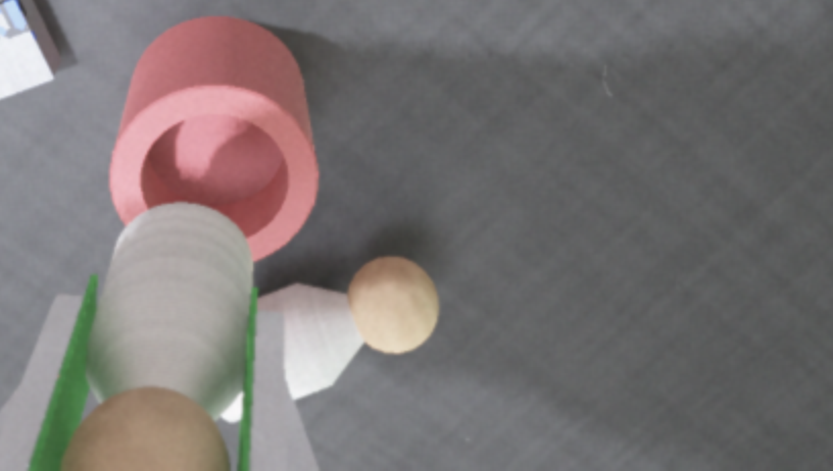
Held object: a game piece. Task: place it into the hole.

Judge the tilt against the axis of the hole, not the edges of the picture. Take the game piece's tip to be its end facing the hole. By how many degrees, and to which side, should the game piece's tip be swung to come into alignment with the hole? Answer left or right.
3.1 degrees, left
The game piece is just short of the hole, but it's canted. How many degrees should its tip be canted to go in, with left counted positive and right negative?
+3.1°
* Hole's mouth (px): (214, 181)
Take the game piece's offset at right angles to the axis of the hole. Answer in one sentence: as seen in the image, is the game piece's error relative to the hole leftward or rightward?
Its error is leftward.
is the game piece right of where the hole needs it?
no
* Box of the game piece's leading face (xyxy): [118, 204, 249, 316]
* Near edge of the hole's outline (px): (219, 114)
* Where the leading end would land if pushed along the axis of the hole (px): (189, 198)
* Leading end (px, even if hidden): (183, 261)
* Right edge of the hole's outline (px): (288, 184)
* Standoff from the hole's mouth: 17 mm
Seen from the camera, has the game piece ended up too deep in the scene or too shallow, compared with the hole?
Too deep
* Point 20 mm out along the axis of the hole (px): (212, 254)
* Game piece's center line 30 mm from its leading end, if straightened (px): (170, 420)
